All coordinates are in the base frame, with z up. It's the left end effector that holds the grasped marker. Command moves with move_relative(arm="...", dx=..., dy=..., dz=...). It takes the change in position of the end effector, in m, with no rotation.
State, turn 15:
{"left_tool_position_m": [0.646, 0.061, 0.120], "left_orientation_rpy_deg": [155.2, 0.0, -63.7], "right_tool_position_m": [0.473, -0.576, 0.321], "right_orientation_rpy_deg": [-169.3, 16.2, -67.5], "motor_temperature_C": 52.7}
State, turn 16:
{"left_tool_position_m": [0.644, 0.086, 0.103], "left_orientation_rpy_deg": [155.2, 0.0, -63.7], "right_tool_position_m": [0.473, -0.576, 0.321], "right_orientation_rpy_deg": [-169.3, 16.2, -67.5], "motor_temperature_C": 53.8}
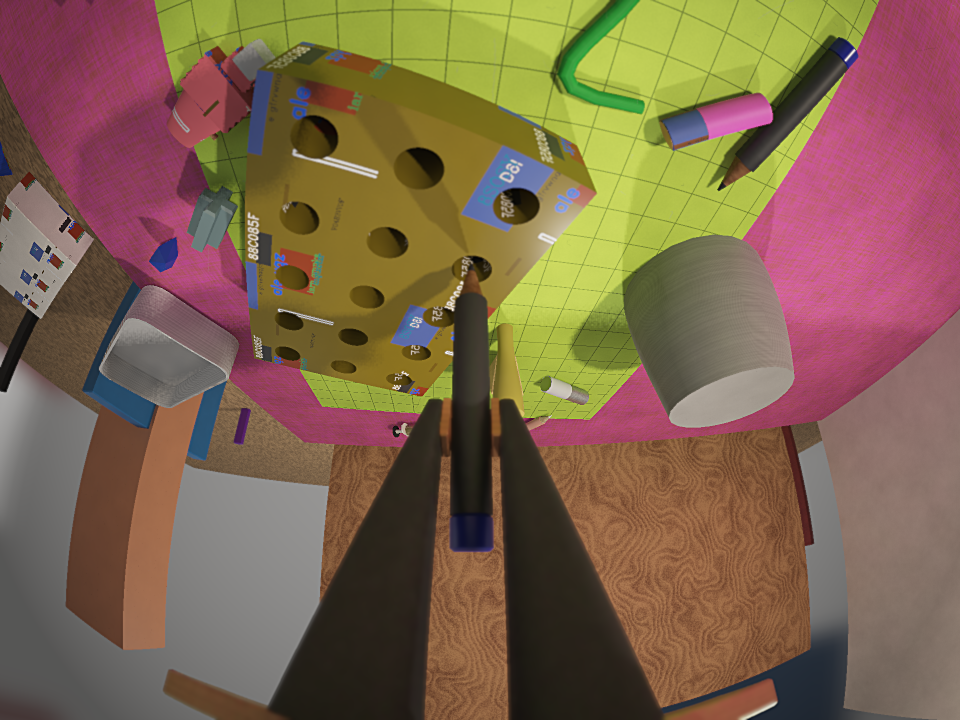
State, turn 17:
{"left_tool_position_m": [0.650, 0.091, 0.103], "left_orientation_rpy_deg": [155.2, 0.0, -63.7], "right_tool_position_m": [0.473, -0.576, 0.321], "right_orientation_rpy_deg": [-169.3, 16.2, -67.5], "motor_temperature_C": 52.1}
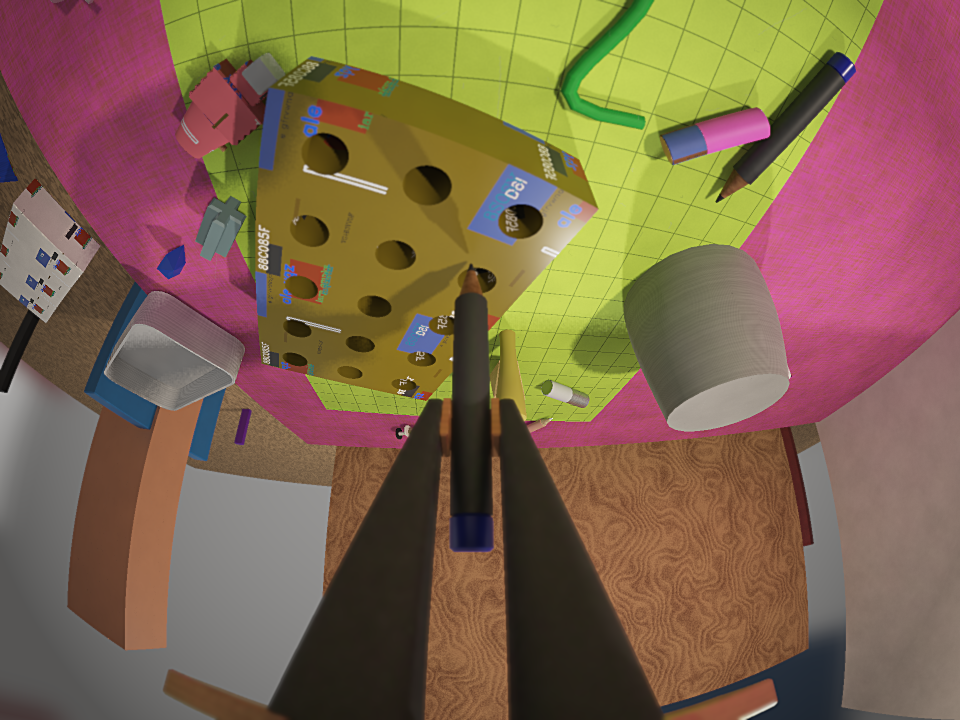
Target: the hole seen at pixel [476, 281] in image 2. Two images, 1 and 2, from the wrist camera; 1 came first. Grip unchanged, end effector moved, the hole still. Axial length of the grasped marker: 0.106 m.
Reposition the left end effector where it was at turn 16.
move_relative(arm="left", dx=-0.006, dy=-0.005, dz=0.000)

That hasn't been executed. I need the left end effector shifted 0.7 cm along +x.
move_relative(arm="left", dx=0.007, dy=0.000, dz=0.000)

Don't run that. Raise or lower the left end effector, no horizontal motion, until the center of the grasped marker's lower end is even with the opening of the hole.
move_relative(arm="left", dx=0.000, dy=0.000, dz=-0.003)
